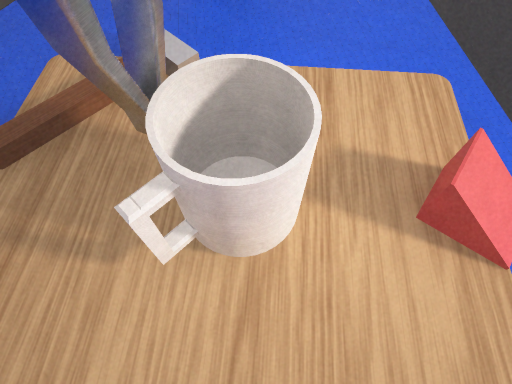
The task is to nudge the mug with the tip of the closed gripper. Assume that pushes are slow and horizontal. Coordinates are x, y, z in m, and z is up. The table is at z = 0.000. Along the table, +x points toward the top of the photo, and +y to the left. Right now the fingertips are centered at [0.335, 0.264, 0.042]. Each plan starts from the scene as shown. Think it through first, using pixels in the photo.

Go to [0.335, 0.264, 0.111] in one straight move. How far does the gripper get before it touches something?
Path of the gripper's tip: [154, 130] to [116, 36]
Height above the table: 0.042 m to 0.111 m
Nothing is in the way.
Answer: All the way

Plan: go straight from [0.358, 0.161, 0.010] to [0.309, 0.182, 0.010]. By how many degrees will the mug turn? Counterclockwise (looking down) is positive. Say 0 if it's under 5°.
Center of mass: [232, 178]
Path: [299, 134] to [273, 187]
Looking along the push, its line passes 0.021 m left of the center of mass.
Pushing on the left turns it clockwise.
Answer: -16
